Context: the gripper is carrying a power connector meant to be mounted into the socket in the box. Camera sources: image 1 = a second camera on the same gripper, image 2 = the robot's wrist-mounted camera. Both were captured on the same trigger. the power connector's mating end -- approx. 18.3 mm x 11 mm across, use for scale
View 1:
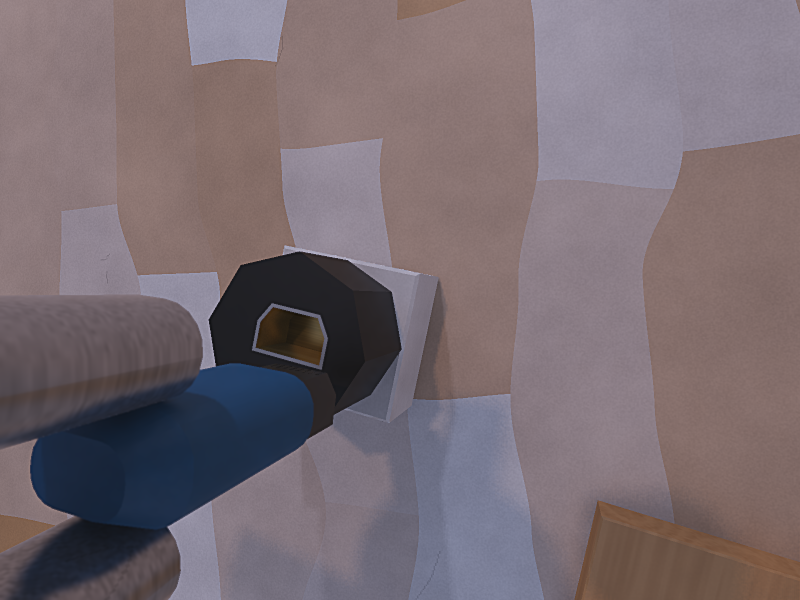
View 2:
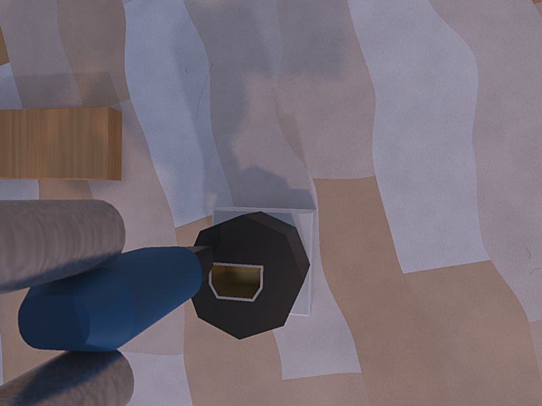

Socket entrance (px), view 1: (290, 334)
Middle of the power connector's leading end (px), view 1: (298, 392)
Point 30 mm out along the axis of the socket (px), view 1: (216, 345)
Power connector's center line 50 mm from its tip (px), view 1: (110, 462)
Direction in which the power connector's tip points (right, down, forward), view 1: [0.29, 0.00, 0.96]
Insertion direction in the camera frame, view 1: [0.29, 0.00, 0.96]
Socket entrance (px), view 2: (235, 281)
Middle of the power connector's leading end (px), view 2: (187, 262)
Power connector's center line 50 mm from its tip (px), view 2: (74, 313)
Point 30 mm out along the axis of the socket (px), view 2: (204, 308)
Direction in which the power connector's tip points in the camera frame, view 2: [0.19, -0.02, 0.98]
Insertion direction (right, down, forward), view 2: [0.19, -0.02, 0.98]
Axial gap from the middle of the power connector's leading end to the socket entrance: 0.0148 m
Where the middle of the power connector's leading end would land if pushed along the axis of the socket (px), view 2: (204, 255)
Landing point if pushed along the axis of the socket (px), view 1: (327, 381)

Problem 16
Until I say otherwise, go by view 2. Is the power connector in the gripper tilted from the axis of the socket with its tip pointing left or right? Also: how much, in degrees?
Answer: 0°

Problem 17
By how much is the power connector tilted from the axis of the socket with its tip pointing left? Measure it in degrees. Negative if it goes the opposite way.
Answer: 0

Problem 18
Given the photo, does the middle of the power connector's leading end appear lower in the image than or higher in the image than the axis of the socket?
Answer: Higher

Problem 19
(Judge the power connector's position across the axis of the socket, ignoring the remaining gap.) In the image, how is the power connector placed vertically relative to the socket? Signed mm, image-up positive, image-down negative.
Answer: +9.6 mm

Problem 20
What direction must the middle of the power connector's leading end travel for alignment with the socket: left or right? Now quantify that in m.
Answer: Right, 0.0122 m

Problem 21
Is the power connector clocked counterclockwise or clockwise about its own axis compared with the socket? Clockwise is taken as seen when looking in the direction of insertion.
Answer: Counterclockwise

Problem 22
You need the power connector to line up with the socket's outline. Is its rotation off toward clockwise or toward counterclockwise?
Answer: It's off toward counterclockwise.

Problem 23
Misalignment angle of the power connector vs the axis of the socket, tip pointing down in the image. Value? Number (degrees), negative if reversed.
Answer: 0
